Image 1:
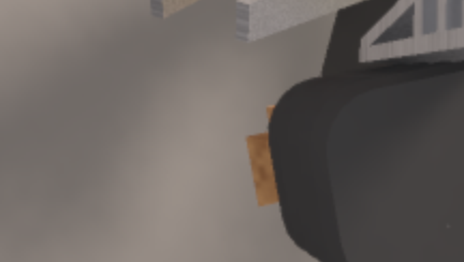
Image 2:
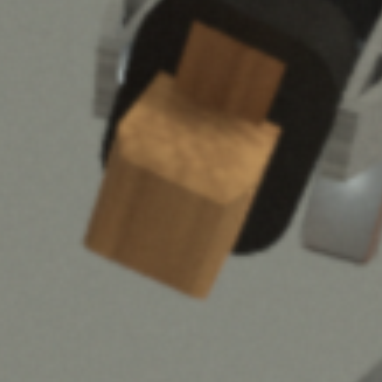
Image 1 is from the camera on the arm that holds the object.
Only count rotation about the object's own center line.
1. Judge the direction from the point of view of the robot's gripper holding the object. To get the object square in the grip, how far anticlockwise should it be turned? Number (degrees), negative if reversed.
-12
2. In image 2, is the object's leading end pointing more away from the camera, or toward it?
toward
